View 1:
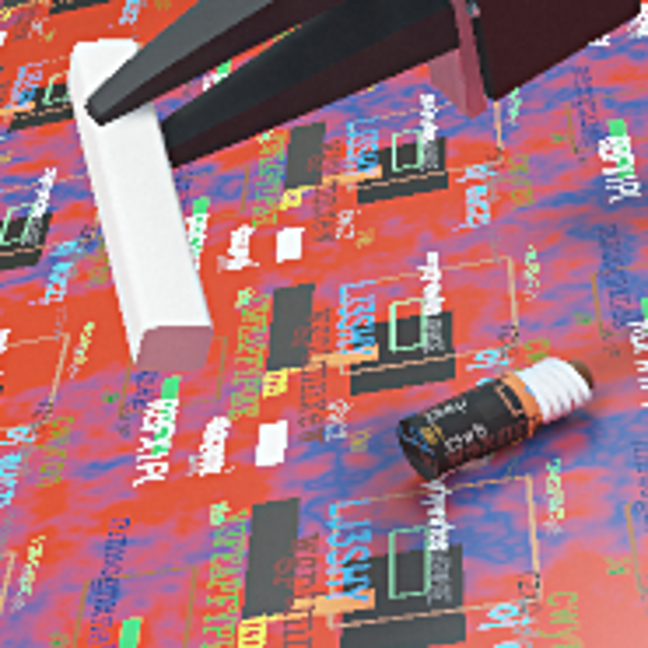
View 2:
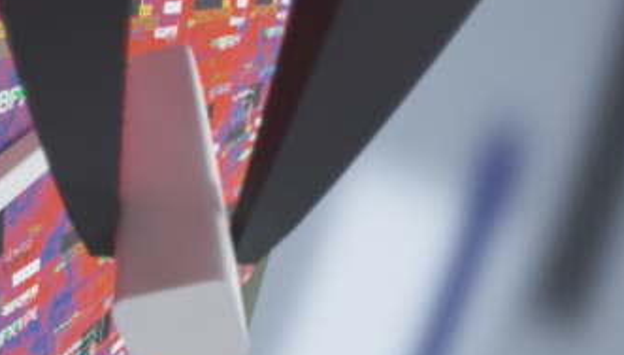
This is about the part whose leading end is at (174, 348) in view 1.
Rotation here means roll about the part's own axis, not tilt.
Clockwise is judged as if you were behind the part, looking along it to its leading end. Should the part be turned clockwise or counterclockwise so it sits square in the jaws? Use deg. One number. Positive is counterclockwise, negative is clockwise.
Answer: -20

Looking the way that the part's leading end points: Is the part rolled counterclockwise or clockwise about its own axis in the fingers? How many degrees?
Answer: 20° counterclockwise

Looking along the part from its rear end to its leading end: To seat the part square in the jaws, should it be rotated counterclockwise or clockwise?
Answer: clockwise
